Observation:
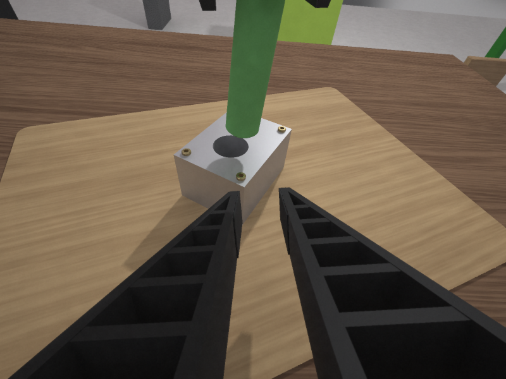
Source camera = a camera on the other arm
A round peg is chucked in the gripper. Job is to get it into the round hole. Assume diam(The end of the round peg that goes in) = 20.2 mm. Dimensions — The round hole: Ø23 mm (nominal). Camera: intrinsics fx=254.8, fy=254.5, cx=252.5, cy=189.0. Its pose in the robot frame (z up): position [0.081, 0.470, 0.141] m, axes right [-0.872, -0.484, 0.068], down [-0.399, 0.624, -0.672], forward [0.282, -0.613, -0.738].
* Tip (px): (241, 130)
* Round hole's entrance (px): (230, 145)
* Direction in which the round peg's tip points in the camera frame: [-0.15, 0.66, 0.74]
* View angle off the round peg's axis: 55°
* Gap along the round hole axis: 13.0 mm
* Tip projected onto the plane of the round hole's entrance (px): (241, 147)

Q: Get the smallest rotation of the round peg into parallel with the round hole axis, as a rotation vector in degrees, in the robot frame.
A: [-2, 4, 0]

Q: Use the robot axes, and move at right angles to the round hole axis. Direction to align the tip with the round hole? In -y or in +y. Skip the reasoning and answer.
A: +y

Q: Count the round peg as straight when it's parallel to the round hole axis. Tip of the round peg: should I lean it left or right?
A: Right.

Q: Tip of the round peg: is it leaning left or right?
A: Left.
